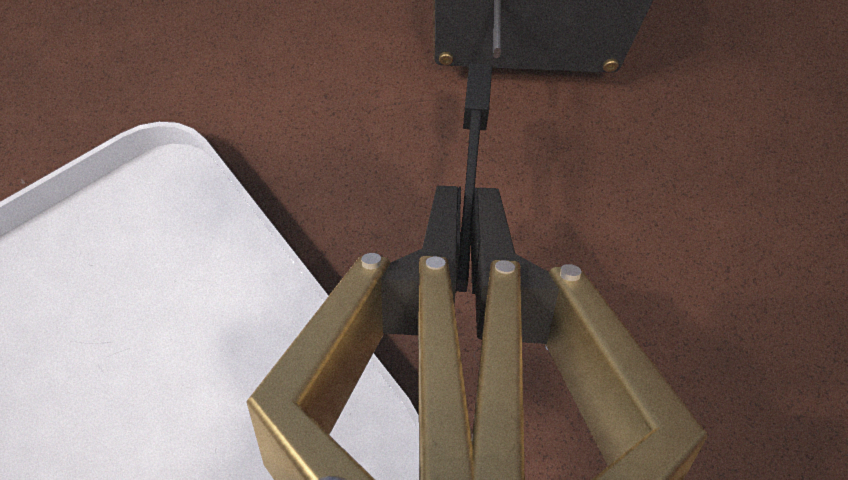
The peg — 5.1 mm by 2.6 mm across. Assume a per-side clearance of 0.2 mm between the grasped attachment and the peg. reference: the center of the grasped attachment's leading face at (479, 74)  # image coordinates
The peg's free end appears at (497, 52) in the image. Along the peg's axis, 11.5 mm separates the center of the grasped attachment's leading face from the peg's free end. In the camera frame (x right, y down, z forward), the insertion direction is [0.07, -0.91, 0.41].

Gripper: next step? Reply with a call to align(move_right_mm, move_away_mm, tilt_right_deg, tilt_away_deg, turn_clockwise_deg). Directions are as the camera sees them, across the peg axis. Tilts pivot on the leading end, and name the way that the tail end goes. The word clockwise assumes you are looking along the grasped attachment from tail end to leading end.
align(6.5, 0.8, 2, 2, 0)
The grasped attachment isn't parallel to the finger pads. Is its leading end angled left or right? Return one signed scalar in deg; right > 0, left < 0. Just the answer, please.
+3
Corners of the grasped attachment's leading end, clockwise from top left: (469, 62), (492, 64), (489, 86), (467, 84)
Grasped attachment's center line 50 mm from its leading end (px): (469, 186)
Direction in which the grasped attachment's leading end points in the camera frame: [0.12, -0.89, 0.44]
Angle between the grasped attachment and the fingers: 31°
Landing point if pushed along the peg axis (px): (480, 51)
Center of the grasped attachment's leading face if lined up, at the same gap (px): (497, 75)
